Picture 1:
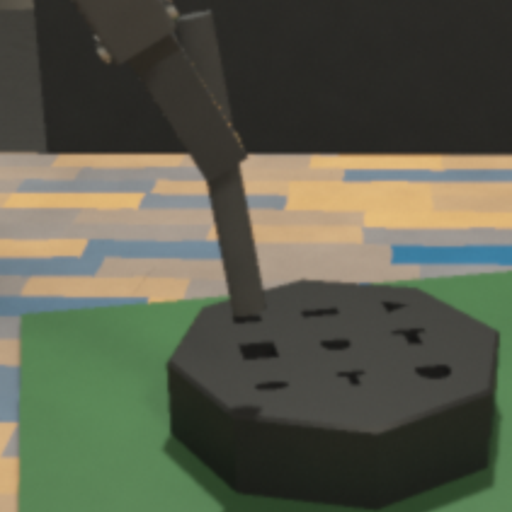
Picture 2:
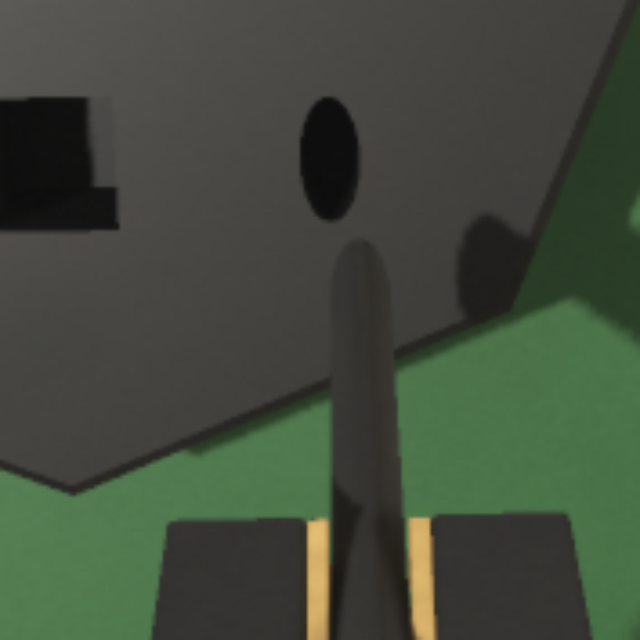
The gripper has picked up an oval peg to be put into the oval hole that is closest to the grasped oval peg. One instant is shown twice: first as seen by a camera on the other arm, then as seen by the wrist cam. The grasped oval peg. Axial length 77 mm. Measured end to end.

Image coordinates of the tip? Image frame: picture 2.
[360, 302]
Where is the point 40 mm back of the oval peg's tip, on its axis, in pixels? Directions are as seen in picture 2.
[369, 582]
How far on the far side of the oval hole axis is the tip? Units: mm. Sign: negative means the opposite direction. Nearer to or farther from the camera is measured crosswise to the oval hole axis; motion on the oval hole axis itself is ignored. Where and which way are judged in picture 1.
-2.9
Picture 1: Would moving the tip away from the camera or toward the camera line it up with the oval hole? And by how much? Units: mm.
away, 2.9 mm
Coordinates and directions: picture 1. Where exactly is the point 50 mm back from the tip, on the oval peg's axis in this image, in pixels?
[214, 127]
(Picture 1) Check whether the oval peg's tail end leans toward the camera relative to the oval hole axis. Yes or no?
yes
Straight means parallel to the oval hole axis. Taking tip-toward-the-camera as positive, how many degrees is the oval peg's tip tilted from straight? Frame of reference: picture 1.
-1.6 degrees
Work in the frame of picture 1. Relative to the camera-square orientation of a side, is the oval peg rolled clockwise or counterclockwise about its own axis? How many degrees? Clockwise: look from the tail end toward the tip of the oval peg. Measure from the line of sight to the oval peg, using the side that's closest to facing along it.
Can't tell exactly from this view: probably between 20.0° clockwise and 13.0° counterclockwise. I'd look again from closer, or from another side.
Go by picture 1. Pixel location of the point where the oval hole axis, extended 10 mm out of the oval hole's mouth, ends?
[271, 351]
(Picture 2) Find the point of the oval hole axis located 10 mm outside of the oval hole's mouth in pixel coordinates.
[328, 184]
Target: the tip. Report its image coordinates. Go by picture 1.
[249, 311]
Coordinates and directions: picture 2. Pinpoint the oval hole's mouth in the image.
[329, 159]
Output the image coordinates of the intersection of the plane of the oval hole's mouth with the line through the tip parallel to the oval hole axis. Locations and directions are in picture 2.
[359, 233]
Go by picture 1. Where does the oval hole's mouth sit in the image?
[271, 385]
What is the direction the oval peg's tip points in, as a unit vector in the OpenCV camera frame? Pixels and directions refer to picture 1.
[0.19, 0.90, 0.40]
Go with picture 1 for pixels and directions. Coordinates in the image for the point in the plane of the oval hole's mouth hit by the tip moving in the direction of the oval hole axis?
[252, 391]
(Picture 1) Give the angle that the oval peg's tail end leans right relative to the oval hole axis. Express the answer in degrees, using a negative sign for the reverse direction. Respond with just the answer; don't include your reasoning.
-8.3
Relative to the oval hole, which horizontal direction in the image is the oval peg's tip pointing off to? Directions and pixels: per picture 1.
Right
